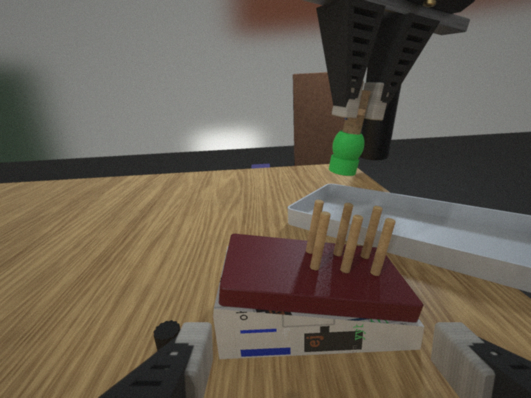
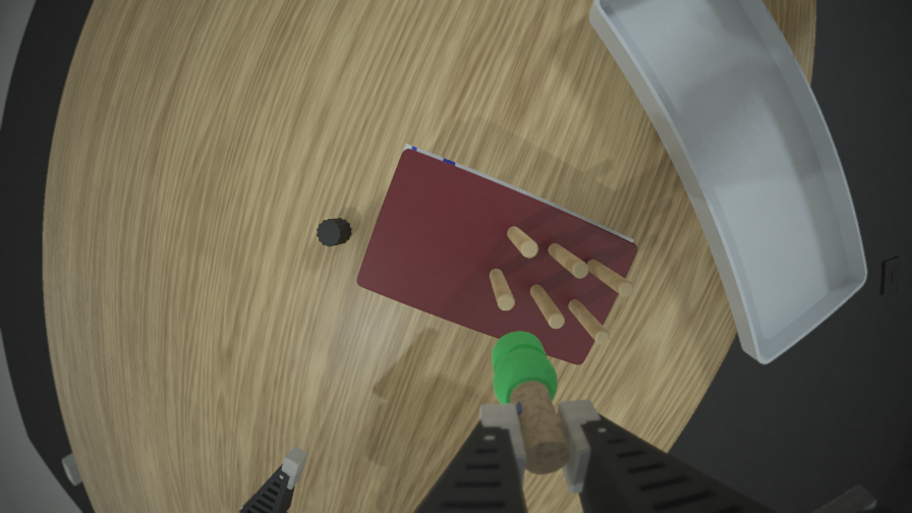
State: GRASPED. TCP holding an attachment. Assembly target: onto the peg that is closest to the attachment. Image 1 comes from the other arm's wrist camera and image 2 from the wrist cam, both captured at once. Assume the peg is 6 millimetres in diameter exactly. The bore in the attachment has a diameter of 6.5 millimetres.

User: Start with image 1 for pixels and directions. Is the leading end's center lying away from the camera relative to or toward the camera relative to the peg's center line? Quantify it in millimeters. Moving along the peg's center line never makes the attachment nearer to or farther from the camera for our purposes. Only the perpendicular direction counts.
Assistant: toward, 4.8 mm
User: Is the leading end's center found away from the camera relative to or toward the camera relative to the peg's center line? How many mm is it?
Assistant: toward, 4.8 mm
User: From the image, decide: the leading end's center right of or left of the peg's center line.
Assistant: right
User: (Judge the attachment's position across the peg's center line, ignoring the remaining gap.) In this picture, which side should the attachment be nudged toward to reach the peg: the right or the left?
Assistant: It should be nudged toward the left.
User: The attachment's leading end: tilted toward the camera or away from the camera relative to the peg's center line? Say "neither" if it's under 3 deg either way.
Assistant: neither
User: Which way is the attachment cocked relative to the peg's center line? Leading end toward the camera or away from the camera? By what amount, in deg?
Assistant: away, 2 deg
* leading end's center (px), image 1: [341, 171]
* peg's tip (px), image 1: [325, 212]
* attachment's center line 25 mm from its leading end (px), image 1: [352, 126]
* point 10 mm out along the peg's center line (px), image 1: [329, 197]
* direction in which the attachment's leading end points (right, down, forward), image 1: [-0.13, 0.92, 0.38]
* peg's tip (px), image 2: [506, 303]
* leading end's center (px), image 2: [517, 354]
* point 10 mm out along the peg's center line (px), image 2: [509, 312]
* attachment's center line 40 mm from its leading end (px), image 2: [544, 448]
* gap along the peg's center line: 27.7 mm
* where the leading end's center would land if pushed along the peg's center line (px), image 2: [506, 319]
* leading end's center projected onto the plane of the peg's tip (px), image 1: [332, 217]
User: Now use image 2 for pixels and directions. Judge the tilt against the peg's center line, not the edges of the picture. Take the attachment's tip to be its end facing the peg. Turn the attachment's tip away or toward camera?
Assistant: away
